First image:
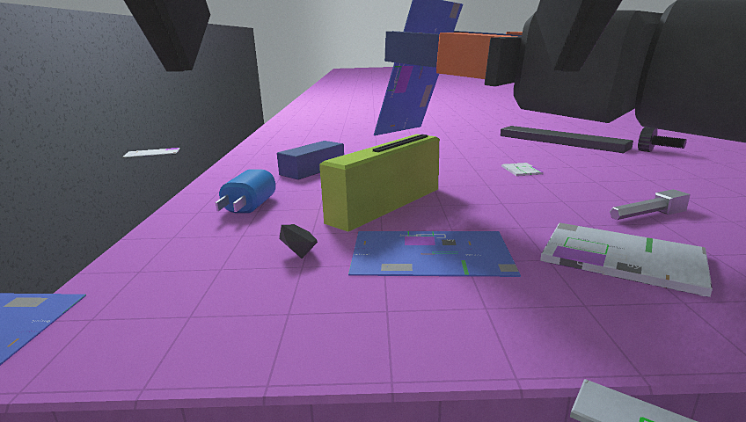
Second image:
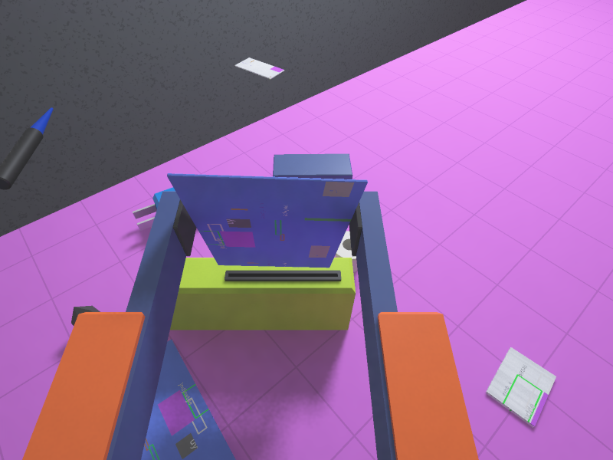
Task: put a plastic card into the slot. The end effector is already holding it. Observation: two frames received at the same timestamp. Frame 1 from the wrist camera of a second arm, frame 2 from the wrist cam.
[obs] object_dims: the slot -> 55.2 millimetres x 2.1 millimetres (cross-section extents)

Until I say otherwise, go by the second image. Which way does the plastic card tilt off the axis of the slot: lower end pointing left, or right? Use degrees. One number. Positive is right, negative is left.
-1
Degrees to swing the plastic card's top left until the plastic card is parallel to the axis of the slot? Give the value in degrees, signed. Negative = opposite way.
1
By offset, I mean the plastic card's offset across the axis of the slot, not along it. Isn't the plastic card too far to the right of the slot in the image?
No
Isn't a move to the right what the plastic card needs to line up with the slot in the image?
Yes
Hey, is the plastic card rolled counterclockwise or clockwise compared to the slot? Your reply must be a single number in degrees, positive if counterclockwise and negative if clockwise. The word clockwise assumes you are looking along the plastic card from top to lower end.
0
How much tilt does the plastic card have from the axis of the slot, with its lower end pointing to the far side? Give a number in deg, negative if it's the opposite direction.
20
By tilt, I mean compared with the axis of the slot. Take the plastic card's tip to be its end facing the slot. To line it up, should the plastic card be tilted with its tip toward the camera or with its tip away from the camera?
Tilt it 20° with its tip toward the camera.
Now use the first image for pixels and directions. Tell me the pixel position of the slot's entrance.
(401, 141)
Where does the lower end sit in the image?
(398, 131)
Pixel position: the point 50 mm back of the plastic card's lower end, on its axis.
(421, 59)
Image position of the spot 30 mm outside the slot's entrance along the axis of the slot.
(401, 98)
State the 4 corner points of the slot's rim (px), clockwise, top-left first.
(375, 148), (422, 134), (424, 135), (378, 149)
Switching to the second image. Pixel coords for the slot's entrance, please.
(283, 274)
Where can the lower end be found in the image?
(274, 265)
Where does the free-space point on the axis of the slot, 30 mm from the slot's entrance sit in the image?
(280, 236)
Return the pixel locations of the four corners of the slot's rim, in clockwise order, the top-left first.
(229, 273), (337, 273), (337, 276), (228, 276)
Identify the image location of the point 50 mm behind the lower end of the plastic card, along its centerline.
(271, 227)
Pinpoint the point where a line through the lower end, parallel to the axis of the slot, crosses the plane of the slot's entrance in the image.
(275, 275)
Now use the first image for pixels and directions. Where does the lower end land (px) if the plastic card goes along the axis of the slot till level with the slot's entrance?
(398, 142)
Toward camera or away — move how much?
3.2 mm away from the camera.
